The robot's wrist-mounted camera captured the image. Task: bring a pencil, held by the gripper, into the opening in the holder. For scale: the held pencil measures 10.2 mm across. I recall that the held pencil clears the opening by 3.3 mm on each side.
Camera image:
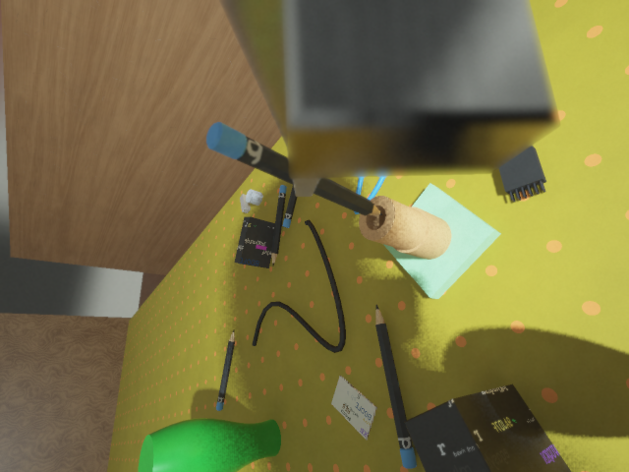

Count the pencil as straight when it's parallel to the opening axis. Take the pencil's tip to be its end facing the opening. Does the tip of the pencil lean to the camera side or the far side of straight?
It leans to the far side, by 9°.
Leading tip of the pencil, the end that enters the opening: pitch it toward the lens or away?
Toward the lens
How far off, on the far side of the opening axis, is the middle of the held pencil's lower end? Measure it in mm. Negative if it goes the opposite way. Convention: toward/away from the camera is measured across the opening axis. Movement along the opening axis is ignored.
-4.9
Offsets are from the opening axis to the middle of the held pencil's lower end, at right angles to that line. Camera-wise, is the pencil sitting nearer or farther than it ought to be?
nearer
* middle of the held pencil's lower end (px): (381, 214)
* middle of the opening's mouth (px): (375, 217)
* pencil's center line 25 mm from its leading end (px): (360, 204)
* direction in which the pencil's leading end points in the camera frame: [0.66, 0.19, 0.72]
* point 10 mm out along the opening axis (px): (365, 213)
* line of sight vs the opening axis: 43°
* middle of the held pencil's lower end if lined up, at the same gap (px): (374, 217)
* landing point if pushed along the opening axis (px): (382, 215)
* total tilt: 9°
